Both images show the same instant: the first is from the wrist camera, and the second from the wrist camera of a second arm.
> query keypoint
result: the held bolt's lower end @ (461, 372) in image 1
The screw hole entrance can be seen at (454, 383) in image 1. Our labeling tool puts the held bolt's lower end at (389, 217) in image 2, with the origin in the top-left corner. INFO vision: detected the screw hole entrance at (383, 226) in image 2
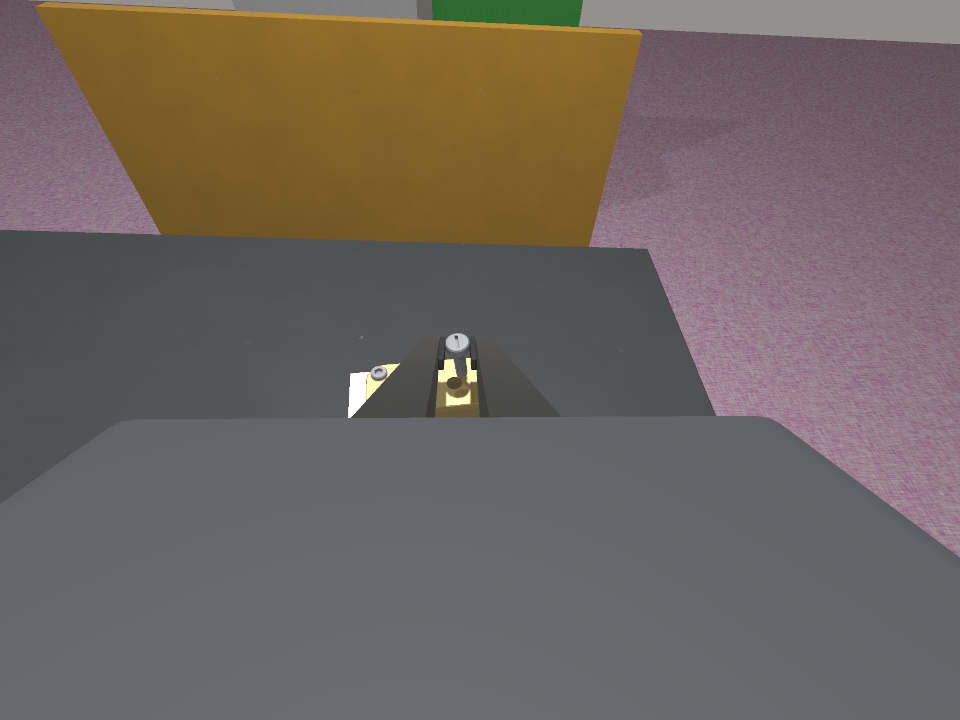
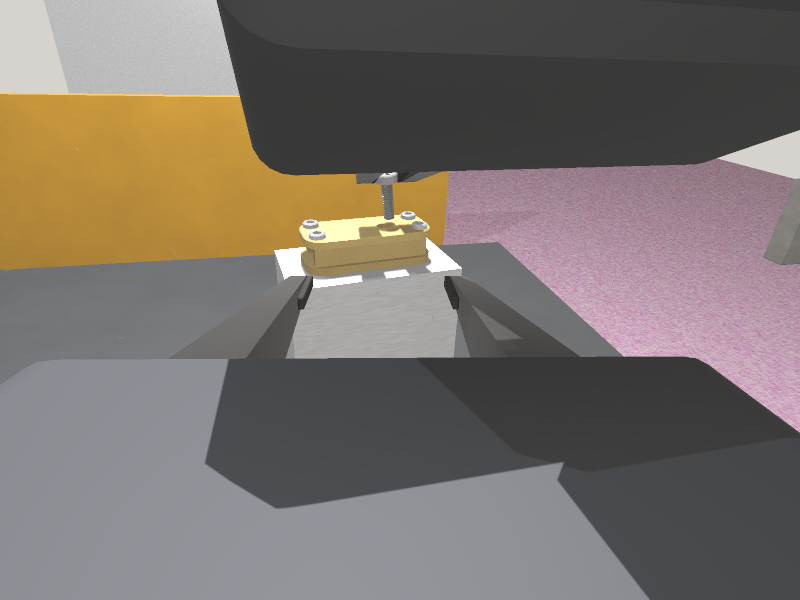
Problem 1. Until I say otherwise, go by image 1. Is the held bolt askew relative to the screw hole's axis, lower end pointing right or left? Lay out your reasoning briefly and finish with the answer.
Lower end at (461, 372)
20 mm back along its center line: (457, 342)
If it were straight, that would be at (462, 339)
The difference has a component of 5.2 px left
At about 2.61 px/mm, that's 5.2 / 2.61 = 2.0 mm
Its top leans asin(2.0 / 20) = 6° that way, so its lower end points right
Answer: right

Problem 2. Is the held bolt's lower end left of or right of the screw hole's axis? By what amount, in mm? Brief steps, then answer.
Lower end at (461, 372), screw hole at (454, 383)
Gap along the axis ≈ 2.5 mm
Pushed straight in, it lands at (461, 376)
Its miss has a component of 7.5 px right
Scale that way ≈ 2.39 px/mm
Offset = 7.5 / 2.39 = 3.1 mm
Answer: right, 3.1 mm

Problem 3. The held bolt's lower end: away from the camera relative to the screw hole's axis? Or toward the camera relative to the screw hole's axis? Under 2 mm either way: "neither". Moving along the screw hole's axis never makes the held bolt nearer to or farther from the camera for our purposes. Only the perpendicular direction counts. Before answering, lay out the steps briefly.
Image 1: lower end at (461, 372), screw hole at (454, 383)
Image 2: lower end at (389, 217), screw hole at (383, 226)
Let g be the gap along the axis, d the offset away from image 1's camera, and s the offset to the right in image 1
s ≈ 3.1 mm
In image 1 it looks 4.1 mm out along the axis: 0.62 g + 0.78 d - 0.01 s = 4.1
In image 2 it looks 3.6 mm out along the axis: 0.94 g + 0.32 d + 0.07 s = 3.6
Solving: g = 2.5 mm, d = 3.3 mm
Answer: away

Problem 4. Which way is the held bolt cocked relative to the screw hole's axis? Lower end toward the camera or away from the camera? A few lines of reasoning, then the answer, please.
If it were straight, the held bolt would be seen about 40° from end-on
It's seen about 36° from end-on
Its top leans 40 - 36 = 4° toward the camera, so its lower end points away from the camera
Answer: away
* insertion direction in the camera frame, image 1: [-0.04, 0.66, 0.75]
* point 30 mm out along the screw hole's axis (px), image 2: (384, 156)
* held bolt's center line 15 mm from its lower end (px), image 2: (386, 185)
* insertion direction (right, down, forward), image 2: [-0.03, 0.89, 0.46]
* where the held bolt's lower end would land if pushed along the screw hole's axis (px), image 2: (389, 223)
